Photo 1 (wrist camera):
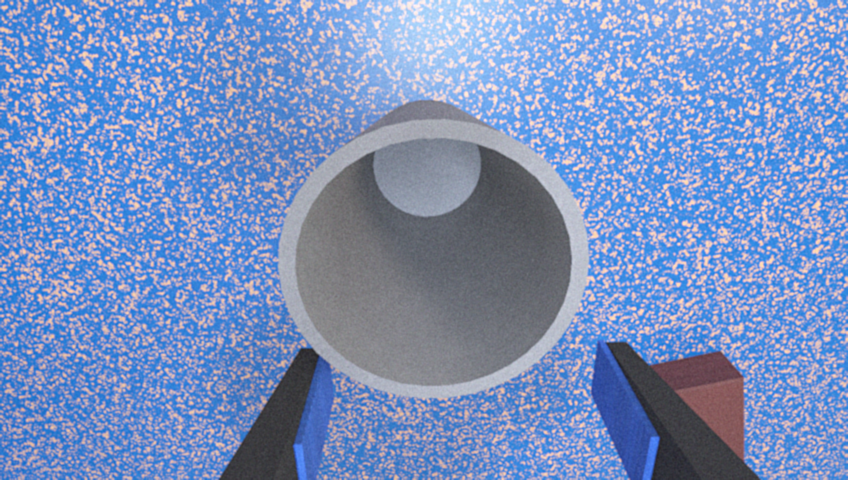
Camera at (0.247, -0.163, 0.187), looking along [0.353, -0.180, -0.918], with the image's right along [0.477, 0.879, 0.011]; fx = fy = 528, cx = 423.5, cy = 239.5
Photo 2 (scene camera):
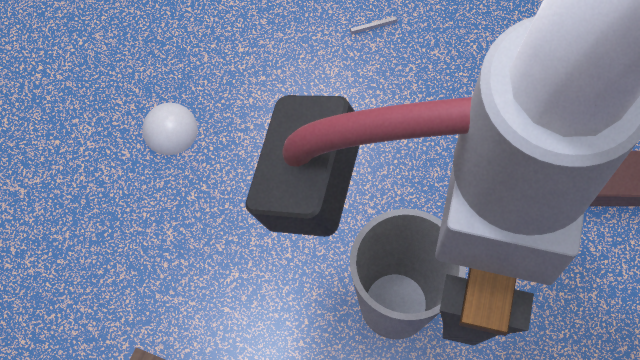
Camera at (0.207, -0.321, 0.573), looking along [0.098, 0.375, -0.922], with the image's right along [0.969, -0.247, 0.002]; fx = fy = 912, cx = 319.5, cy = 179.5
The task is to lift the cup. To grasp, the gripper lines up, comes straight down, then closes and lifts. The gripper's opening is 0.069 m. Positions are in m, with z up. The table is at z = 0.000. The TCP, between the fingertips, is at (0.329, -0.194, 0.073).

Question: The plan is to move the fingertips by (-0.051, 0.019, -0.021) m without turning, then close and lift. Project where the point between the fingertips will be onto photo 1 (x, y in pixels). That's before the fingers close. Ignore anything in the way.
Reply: (432, 150)

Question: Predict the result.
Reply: It's held firmly, and lifts cleanly.

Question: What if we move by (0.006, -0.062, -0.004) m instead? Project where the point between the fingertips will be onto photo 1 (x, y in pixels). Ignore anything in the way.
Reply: (284, 456)

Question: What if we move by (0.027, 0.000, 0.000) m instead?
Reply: (505, 437)
